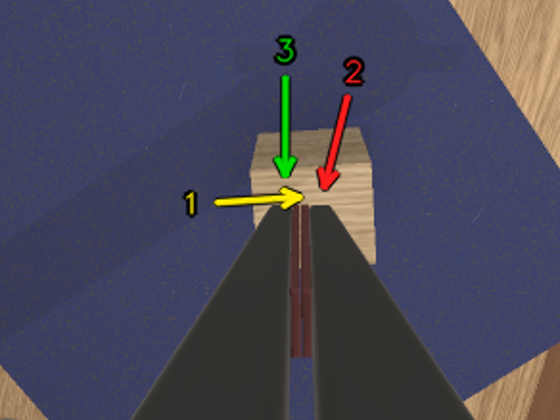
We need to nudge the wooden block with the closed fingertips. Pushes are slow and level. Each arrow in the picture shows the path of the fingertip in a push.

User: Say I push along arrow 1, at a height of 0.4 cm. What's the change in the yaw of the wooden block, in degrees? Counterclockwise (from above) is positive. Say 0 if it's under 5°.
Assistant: 22
